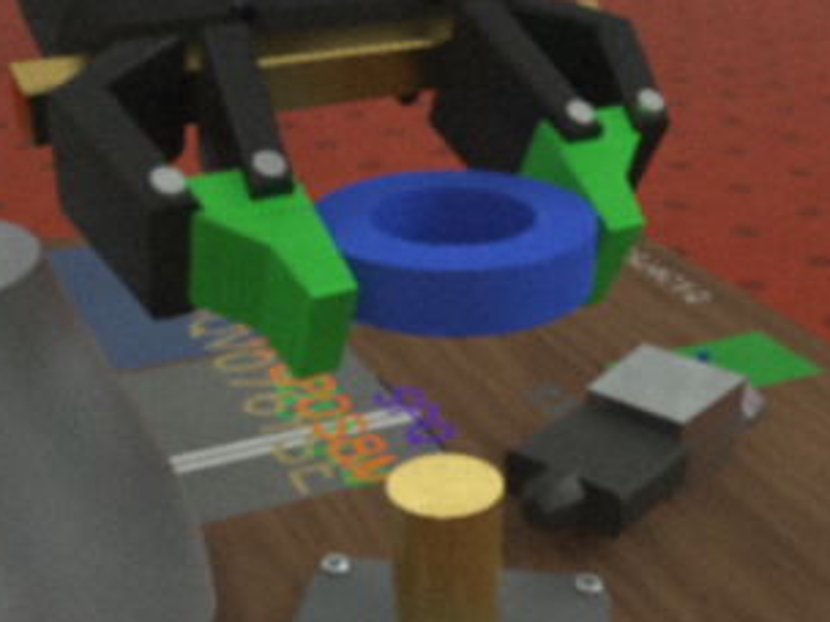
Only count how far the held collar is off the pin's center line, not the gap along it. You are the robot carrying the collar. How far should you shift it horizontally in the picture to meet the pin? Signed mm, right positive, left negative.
-2 mm
